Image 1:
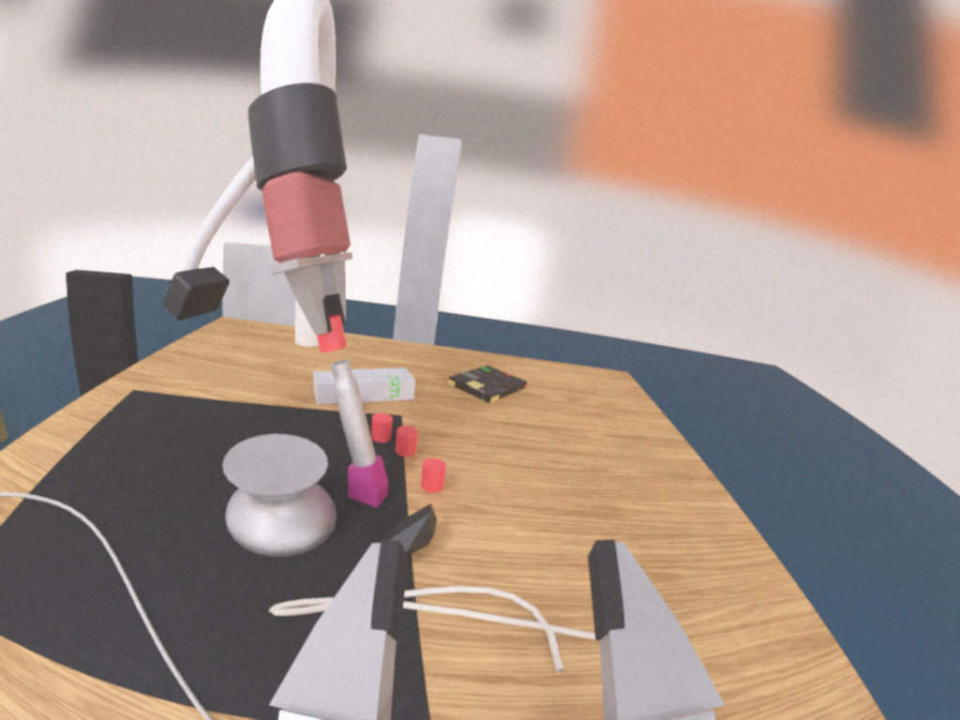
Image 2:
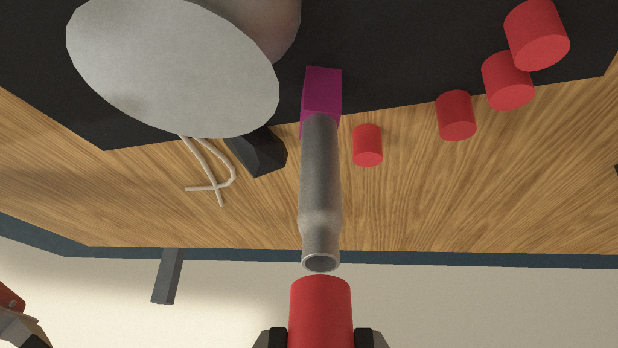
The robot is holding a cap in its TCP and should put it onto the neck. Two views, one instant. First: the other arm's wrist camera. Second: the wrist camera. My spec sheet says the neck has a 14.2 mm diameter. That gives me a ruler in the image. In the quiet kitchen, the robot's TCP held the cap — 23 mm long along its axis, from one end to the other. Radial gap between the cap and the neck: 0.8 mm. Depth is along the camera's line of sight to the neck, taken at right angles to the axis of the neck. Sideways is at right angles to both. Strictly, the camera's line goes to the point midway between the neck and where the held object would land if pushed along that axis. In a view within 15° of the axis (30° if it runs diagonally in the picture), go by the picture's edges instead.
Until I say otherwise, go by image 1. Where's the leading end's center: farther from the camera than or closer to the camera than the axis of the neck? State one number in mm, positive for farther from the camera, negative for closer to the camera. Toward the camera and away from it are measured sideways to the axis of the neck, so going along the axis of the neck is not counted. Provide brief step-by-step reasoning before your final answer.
Image 1: leading end at (333, 348), neck at (340, 362)
Image 2: leading end at (320, 288), neck at (320, 263)
Let g be the gap along the axis, d the offset away from image 1's camera, and s the offset to the right in image 1
s ≈ -2.7 mm
In image 1 it looks 10.9 mm out along the axis: 0.98 g + 0.2 d = 10.9
In image 2 it looks -0.2 mm across the axis (right is positive): 0.9 d + 0.44 s = -0.2
Solving: g = 10.9 mm, d = 1.1 mm
So: 1.1
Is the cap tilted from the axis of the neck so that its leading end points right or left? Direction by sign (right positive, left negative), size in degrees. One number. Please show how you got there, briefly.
Leading end at (333, 348)
10 mm back along its center line: (330, 335)
If it were straight, that would be at (330, 335)
The difference has a component of 0.0 px right
At about 1.35 px/mm, that's 0.0 / 1.35 = 0.0 mm
Its tail end leans asin(0.0 / 10) = 0° that way
So: 0
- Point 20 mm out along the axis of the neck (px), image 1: (334, 336)
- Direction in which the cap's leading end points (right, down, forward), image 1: [0.14, 0.96, 0.25]
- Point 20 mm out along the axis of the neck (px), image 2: (321, 319)
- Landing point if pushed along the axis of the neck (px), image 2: (320, 259)
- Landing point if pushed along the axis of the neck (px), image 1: (336, 363)
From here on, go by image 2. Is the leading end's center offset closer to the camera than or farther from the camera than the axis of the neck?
Closer
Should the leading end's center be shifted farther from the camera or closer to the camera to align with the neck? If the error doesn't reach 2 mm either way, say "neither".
Farther
